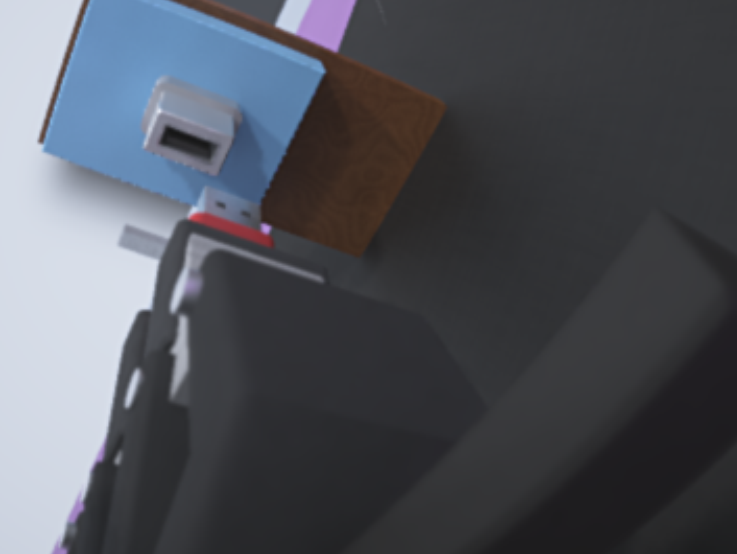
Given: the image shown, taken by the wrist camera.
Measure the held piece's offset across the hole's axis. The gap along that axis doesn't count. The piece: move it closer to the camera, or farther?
Closer
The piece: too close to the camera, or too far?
Too far
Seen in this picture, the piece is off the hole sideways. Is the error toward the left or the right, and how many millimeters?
Toward the right, 9.0 mm
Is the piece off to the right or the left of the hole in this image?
The right
